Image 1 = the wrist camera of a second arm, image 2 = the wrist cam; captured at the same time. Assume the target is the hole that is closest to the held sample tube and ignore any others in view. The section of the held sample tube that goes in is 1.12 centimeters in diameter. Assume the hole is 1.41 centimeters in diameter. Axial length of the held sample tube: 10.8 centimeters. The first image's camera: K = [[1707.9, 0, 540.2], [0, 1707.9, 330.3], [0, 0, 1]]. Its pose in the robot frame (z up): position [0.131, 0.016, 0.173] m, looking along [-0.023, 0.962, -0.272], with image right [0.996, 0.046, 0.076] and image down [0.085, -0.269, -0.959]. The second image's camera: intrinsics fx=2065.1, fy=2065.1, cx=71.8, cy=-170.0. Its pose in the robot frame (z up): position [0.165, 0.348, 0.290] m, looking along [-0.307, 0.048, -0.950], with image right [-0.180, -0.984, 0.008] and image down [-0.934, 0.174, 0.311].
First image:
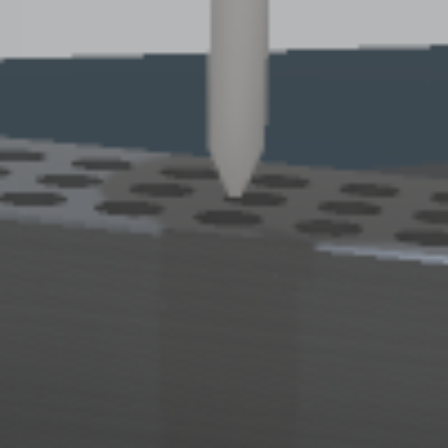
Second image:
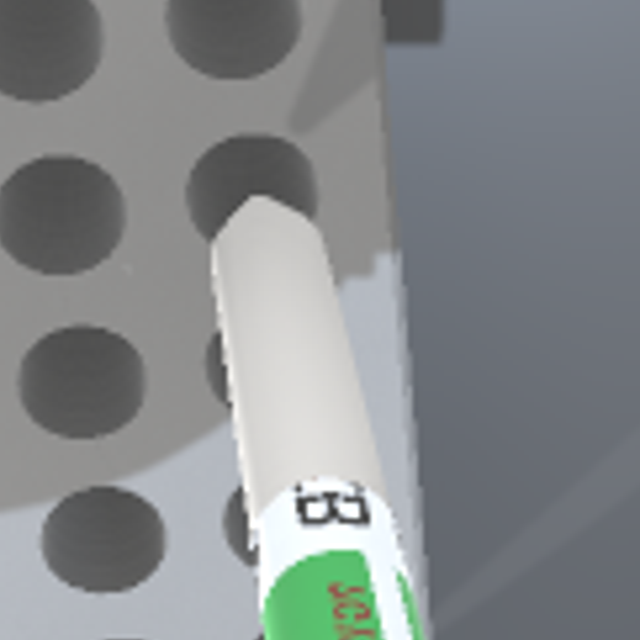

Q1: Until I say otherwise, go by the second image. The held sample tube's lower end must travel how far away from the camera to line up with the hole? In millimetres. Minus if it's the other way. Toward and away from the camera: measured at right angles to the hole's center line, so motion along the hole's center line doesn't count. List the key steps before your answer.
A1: The second image: tip at (258, 207), hole at (252, 194)
The first image: tip at (234, 195), hole at (228, 218)
Let g be the gap along the axis, d the offset away from the second image's camera, and s the offset to the right in the second image
s ≈ 0.3 mm
In the second image it looks 1.3 mm out along the axis: 0.48 g + 0.88 d = 1.3
In the first image it looks 4.6 mm out along the axis: 0.98 g + 0.04 d - 0.21 s = 4.6
Solving: g = 4.8 mm, d = -1.1 mm
=> 1.1
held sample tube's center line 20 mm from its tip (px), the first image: (237, 94)
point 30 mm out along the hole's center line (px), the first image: (232, 67)
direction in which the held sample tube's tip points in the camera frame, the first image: [-0.08, 0.96, 0.27]
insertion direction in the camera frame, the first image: [-0.08, 0.96, 0.27]
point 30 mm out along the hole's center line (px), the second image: (283, 353)
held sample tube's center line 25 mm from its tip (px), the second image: (284, 340)
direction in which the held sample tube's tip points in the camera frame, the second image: [-0.01, -0.31, 0.95]
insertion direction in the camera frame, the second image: [-0.01, -0.31, 0.95]
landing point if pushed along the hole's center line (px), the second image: (253, 184)
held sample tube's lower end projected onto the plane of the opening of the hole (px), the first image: (233, 219)
